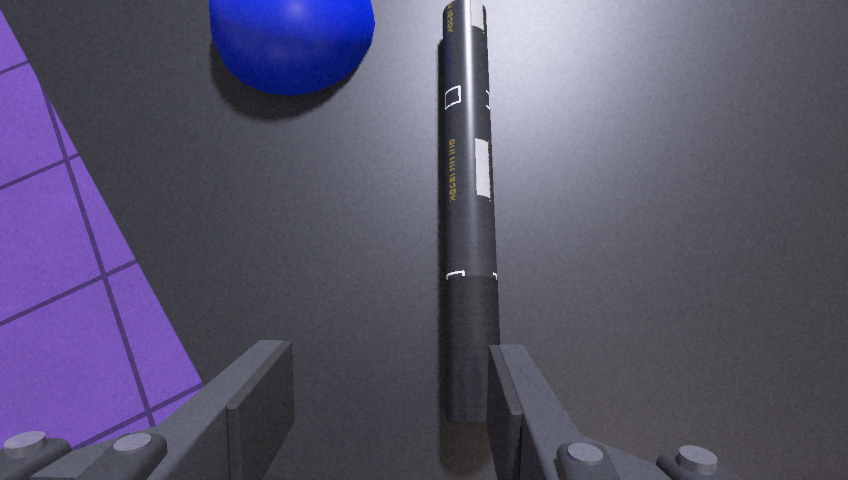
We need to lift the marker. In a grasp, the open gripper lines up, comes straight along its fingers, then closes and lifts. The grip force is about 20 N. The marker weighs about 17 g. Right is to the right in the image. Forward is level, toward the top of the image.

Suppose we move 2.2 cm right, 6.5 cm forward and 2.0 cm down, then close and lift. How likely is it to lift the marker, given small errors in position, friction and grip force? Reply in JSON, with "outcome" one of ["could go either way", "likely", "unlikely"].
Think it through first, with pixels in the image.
Open fingertips: (394, 173) and (541, 175)
Their height above the table: 1.2 cm
Way in: clear.
The fingers overlap it by 0.9 cm from their tips.
Width at the pads: 1.5 cm
Once gripped, the pads press on it about 5° from head-on.
Weight: about 17 g
Center of mass: (468, 192)
The pads can hold that.
Answer: {"outcome": "likely"}
